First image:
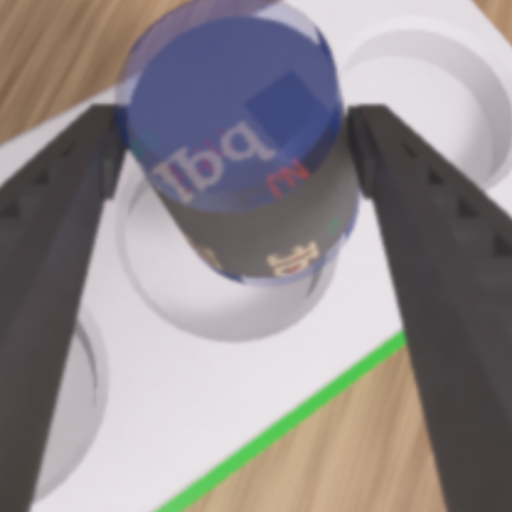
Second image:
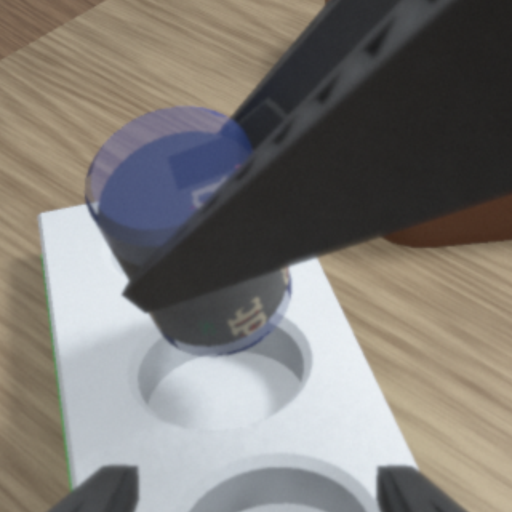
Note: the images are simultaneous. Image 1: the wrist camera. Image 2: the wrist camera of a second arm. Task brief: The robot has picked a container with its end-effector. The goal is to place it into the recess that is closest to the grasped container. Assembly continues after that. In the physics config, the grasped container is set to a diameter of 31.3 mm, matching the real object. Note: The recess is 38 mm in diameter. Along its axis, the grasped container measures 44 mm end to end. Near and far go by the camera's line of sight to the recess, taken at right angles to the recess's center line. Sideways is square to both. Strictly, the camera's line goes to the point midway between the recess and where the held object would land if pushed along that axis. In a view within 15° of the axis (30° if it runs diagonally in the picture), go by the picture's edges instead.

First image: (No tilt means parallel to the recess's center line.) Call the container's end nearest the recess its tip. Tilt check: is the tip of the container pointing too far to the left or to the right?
right
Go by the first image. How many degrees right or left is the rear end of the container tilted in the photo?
18° left.
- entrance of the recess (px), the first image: (229, 227)
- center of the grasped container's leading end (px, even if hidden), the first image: (270, 201)
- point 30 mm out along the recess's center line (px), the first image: (257, 161)
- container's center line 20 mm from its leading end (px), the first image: (250, 153)
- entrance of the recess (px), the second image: (219, 362)
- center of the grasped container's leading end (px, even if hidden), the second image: (223, 298)
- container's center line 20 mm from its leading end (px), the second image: (199, 245)
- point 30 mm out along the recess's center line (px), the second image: (203, 255)
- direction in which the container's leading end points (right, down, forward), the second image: [0.21, 0.44, 0.88]
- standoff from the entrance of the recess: 15 mm
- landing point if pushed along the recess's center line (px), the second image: (230, 349)
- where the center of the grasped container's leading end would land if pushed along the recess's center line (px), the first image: (255, 231)
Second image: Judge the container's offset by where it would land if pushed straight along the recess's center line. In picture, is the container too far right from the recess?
Yes
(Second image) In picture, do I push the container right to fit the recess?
No
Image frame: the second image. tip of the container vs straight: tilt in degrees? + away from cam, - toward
+17°
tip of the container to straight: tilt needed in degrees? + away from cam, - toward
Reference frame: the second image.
-17°
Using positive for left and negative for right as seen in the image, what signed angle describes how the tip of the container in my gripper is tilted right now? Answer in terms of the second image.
-10°
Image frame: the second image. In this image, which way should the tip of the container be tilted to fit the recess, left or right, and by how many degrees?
Left, 10 degrees
